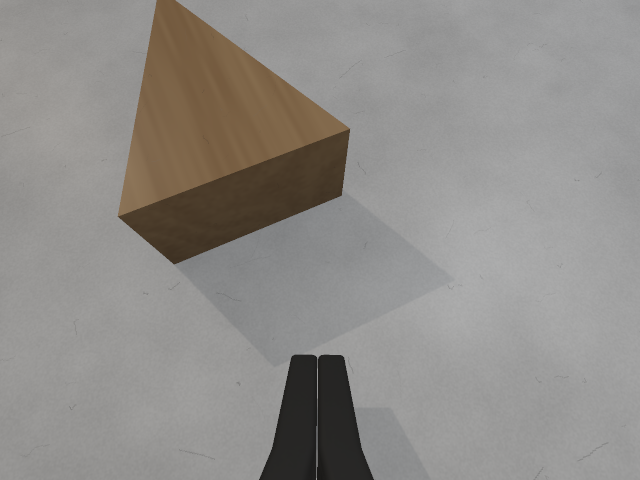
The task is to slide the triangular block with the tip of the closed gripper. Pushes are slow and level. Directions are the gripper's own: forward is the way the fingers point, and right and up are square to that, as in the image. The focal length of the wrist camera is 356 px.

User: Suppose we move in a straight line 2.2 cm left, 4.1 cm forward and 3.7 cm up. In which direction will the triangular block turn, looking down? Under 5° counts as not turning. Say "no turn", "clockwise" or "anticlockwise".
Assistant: no turn

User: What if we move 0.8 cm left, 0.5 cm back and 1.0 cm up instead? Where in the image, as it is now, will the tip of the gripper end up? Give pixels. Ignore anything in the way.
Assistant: (283, 366)
